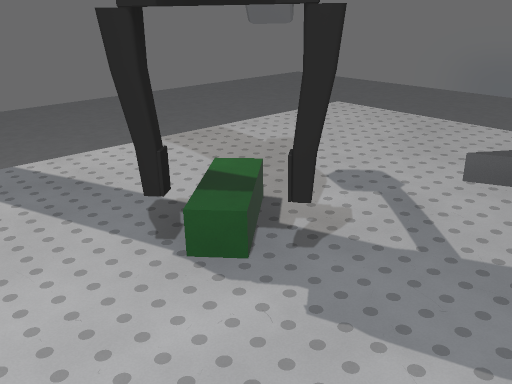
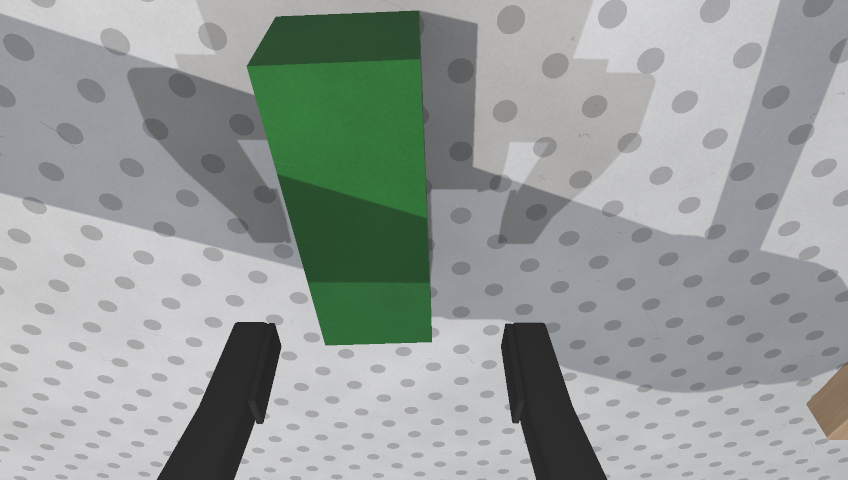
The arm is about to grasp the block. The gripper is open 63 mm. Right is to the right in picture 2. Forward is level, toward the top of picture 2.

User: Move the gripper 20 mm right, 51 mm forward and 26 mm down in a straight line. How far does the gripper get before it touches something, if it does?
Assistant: About 29 mm
